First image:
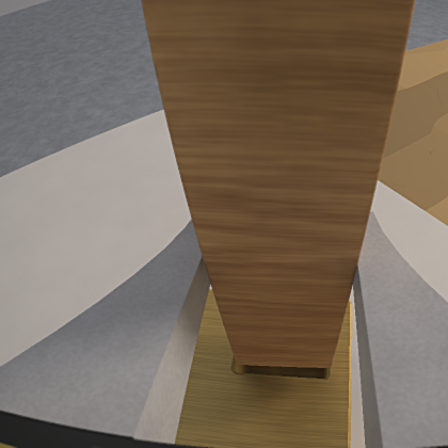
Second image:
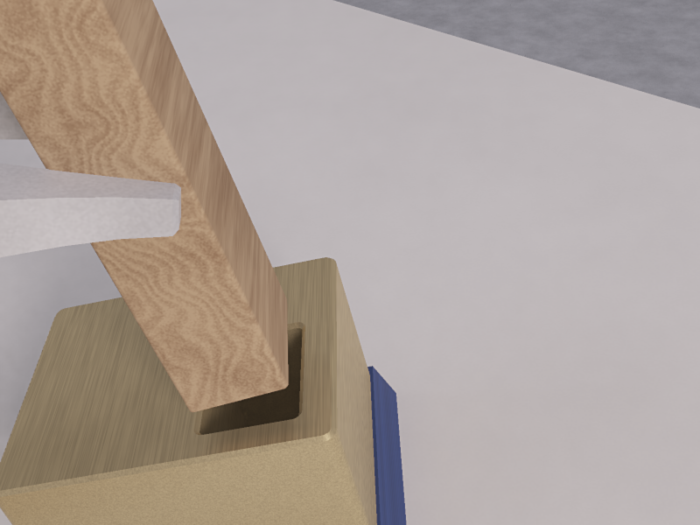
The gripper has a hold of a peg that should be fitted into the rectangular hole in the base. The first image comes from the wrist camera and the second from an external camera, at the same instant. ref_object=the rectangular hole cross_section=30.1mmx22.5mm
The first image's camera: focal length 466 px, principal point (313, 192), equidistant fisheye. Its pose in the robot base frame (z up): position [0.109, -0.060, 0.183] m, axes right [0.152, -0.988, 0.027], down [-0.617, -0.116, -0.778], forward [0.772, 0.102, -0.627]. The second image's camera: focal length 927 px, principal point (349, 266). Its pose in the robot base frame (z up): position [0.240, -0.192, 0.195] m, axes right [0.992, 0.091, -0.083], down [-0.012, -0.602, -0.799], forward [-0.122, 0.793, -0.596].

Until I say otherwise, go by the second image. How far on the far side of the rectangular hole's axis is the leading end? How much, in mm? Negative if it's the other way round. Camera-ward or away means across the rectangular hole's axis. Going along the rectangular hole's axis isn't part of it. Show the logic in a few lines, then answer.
The second image: leading end at (241, 354), rectangular hole at (252, 375)
The first image: leading end at (284, 334), rectangular hole at (282, 343)
Let g be the gap along the axis, d the offset away from the second image's camera, and s the offset to the right in the second image
s ≈ -0.4 mm
In the second image it looks 5.2 mm out along the axis: 0.76 g + 0.64 d = 5.2
In the first image it looks 1.0 mm across the axis (right is positive): -0.99 d - 0.16 s = 1.0
Solving: g = 7.6 mm, d = -0.9 mm
So: -0.9
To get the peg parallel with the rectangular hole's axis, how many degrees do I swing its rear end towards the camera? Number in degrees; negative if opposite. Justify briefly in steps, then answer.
Leading end at (241, 354)
50 mm back along its center line: (148, 173)
If it were straight, that would be at (165, 165)
The difference has a component of 0.7 px closer to the camera
At about 2.36 px/mm, that's 0.7 / 2.36 = 0.3 mm
Its rear end leans asin(0.3 / 50) = 0° that way
So: 0
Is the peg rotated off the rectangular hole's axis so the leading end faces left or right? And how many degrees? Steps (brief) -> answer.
Leading end at (241, 354)
50 mm back along its center line: (148, 173)
If it were straight, that would be at (165, 165)
The difference has a component of 18.3 px left
At about 5.28 px/mm, that's 18.3 / 5.28 = 3.5 mm
Its rear end leans asin(3.5 / 50) = 4° that way, so its leading end points right
So: 4 degrees right
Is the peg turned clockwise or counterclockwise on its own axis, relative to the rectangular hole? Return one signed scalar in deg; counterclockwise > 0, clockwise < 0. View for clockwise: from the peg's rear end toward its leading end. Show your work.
Across its leading end, its midline runs from (198, 366) to (285, 342)
Matched to the rectangular hole, that would run from (198, 364) to (285, 344)
So it's rolled about 2° counterclockwise
So: +2
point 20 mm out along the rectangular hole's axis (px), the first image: (280, 316)
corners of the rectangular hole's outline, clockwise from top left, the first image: (242, 311), (329, 316), (326, 377), (233, 371)
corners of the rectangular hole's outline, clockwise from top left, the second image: (211, 340), (301, 324), (297, 414), (197, 432)
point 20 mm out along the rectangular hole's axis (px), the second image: (225, 309)
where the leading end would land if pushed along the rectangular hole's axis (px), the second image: (251, 378)
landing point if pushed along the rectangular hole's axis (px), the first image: (285, 344)
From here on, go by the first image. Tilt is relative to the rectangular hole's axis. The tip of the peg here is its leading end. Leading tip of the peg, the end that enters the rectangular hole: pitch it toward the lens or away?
Toward the lens
